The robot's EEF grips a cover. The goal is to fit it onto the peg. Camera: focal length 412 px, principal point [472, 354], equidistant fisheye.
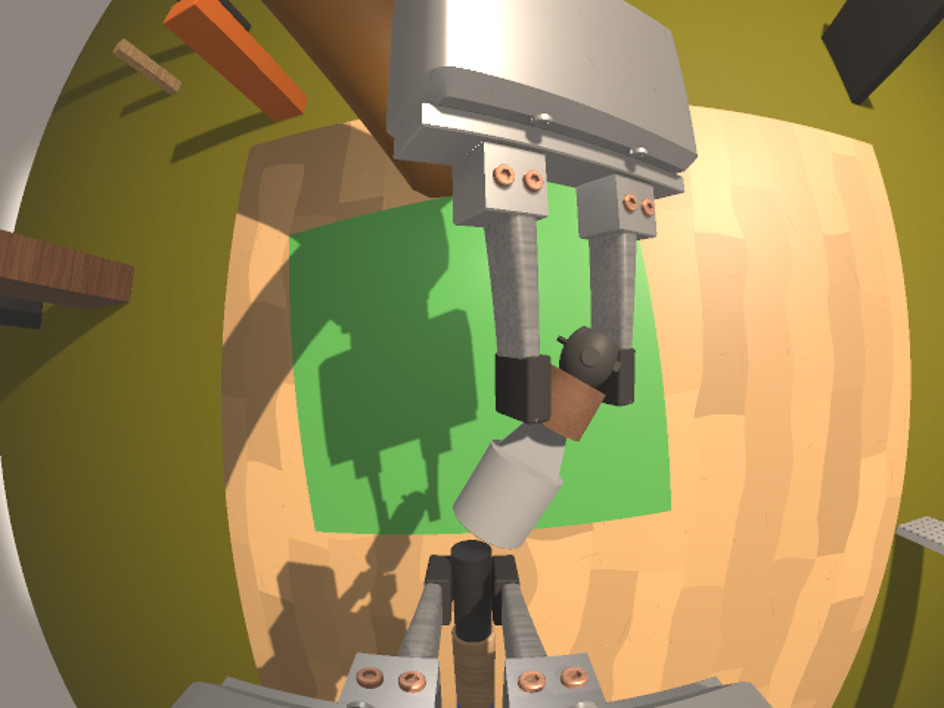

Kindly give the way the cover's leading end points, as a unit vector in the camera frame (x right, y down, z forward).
[-0.49, 0.87, 0.07]
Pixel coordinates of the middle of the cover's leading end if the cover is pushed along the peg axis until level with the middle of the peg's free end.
[488, 545]
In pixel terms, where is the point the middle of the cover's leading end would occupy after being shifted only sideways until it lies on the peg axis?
[470, 528]
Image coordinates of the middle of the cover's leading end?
[487, 524]
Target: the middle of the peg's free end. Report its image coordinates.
[471, 550]
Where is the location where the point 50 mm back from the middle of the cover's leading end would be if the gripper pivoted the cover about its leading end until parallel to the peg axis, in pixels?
[485, 352]
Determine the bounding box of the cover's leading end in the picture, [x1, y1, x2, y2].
[452, 500, 522, 549]
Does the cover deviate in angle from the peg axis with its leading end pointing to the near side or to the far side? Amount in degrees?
near side, 0.8 degrees
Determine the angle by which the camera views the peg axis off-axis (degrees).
57.4 degrees
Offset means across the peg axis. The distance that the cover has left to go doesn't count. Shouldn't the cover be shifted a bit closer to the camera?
Yes
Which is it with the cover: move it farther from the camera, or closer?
Move it closer to the camera, 2.4 mm.
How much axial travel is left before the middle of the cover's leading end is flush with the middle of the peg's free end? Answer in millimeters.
7.6 mm
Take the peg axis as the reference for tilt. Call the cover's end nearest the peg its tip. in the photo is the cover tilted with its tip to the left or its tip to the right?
left
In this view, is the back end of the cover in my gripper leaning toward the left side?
No
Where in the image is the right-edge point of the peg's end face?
[491, 549]
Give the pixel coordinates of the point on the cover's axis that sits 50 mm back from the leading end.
[578, 375]
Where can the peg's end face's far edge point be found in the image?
[471, 539]
